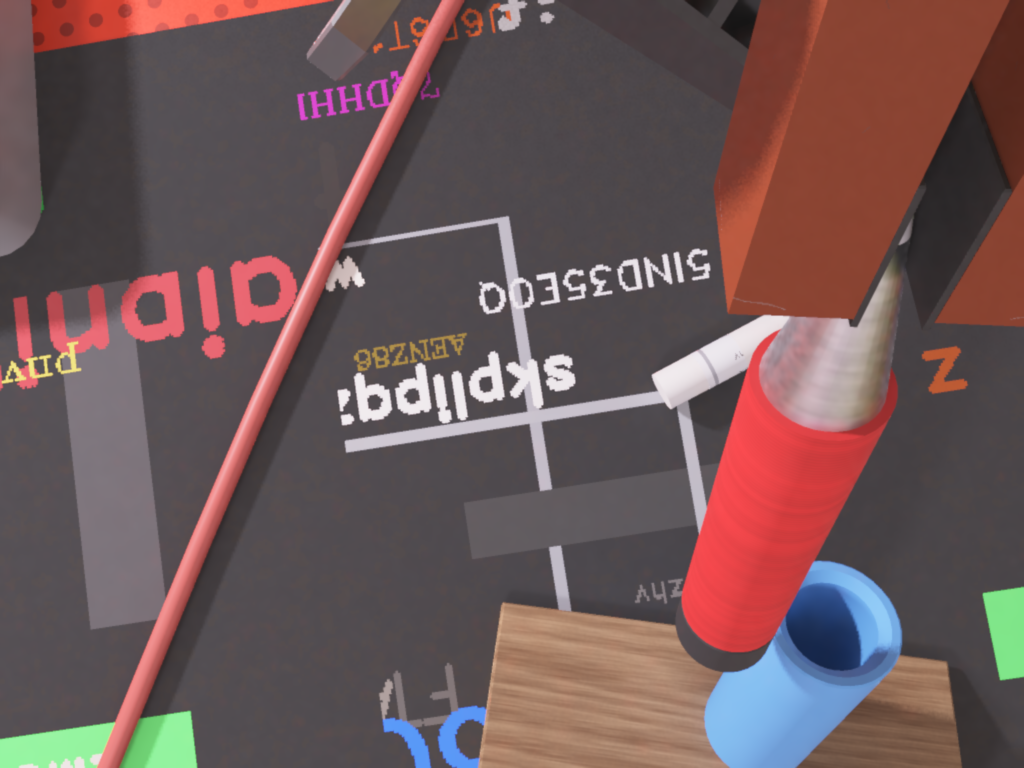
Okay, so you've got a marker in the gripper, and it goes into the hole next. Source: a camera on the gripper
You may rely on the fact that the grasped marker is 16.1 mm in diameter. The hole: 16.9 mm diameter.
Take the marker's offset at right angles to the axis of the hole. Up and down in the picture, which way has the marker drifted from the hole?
Down
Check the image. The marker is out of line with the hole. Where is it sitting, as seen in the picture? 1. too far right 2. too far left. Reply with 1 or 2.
2
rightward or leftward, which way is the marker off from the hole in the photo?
leftward
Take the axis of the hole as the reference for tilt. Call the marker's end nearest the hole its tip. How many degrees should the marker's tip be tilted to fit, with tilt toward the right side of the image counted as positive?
-2°
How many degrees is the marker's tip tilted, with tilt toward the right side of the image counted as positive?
2°
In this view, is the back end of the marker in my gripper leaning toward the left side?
Yes
